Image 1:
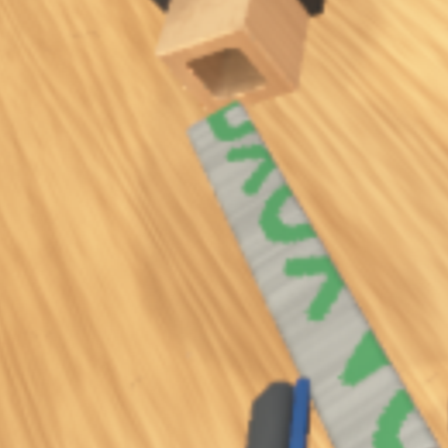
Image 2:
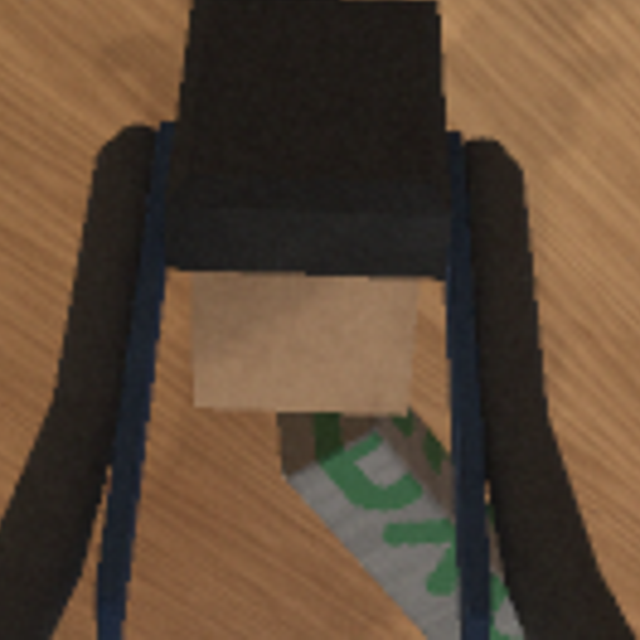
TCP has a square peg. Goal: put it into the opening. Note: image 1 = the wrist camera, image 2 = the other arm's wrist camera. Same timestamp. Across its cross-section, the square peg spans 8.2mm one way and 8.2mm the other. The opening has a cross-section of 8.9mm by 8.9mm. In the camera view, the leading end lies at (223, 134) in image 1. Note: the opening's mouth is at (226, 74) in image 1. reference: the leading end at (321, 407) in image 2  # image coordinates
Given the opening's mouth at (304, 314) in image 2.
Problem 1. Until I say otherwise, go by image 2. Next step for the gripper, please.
Swing the square peg's tail end 32° left and 2° farther from the camera, pivoting on its leading end. Roll it 9° counterclockwise, as seen from its tail end. Shift the square peg 1.6 mm left. Then slide it straight in.

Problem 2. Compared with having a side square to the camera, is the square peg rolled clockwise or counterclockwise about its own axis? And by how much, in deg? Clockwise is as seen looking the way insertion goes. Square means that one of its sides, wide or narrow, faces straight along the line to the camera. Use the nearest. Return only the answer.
28° counterclockwise
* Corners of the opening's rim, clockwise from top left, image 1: (183, 63), (236, 46), (269, 85), (217, 101)
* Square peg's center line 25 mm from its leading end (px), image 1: (283, 250)
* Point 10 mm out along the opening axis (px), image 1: (214, 130)
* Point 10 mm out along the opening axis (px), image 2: (300, 399)
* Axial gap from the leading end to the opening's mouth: 11.1 mm
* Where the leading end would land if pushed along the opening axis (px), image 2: (326, 313)
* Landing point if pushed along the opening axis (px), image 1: (237, 72)

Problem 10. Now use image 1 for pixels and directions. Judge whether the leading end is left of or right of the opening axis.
Right

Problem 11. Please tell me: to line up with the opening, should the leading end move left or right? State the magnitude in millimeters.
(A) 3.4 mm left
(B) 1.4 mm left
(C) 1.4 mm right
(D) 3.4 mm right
B

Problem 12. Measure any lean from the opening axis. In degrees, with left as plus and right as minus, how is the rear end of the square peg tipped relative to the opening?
-22°

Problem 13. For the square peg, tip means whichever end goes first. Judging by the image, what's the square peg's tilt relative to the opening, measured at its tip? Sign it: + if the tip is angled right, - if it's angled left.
-22°
